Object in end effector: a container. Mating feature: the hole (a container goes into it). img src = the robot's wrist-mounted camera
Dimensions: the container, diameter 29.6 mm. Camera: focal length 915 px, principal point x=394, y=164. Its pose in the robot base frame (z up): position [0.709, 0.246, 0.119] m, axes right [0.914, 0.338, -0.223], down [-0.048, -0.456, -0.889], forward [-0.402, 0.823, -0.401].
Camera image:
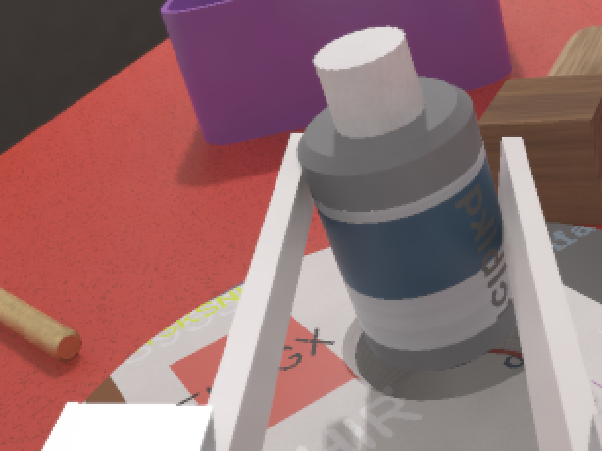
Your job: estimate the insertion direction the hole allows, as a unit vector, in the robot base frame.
[0.00, 0.00, -1.00]
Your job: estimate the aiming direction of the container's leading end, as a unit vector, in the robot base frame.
[0.02, 0.09, -1.00]
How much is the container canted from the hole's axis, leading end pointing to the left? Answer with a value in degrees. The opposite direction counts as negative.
-3
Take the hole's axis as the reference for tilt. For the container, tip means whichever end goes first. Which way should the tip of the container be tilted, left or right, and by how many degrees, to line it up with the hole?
Left, 3 degrees
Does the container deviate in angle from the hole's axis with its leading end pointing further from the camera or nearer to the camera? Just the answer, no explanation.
Further
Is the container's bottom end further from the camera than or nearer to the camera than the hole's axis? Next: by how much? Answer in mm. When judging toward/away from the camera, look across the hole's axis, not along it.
Nearer, 3 mm
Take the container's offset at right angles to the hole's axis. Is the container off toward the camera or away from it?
toward
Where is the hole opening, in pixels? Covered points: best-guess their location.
x=448, y=326
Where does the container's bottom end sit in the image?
x=445, y=321
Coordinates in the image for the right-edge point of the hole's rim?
x=545, y=303
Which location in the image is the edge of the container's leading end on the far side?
x=435, y=281
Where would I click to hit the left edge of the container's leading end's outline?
x=379, y=340
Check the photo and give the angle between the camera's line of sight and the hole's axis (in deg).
56°
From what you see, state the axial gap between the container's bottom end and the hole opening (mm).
3 mm
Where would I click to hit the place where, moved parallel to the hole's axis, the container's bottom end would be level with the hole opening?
x=449, y=335
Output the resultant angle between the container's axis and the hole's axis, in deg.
5°
